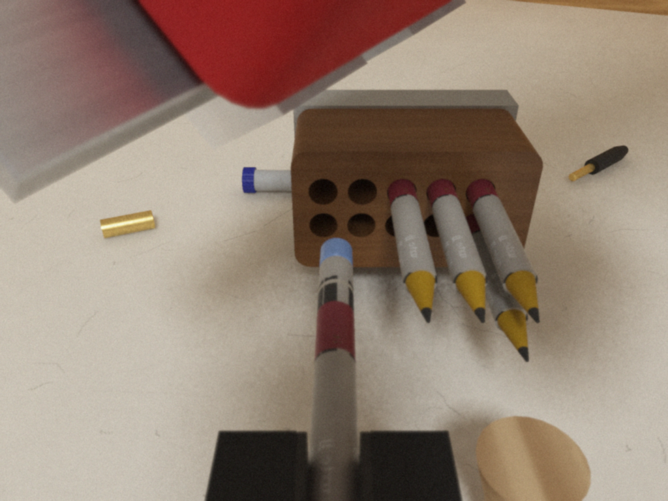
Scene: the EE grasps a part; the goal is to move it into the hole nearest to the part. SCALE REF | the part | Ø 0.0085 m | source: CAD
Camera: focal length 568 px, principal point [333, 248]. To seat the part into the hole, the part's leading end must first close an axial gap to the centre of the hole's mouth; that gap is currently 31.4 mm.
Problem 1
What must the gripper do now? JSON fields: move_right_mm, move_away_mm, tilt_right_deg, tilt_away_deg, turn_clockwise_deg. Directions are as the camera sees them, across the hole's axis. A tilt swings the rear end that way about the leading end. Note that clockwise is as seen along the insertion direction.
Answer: {"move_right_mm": -4.1, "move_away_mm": -0.3, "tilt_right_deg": 1, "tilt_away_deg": 2, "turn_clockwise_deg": 0}
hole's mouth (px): [323, 192]
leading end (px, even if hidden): [336, 249]
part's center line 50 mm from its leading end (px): [334, 387]
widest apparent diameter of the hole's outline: 29 px
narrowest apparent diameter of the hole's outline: 26 px
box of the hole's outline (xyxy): [308, 178, 337, 204]
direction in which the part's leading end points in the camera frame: [0.01, -0.53, 0.85]
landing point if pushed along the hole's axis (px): [336, 192]
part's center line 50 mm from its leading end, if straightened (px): [337, 394]
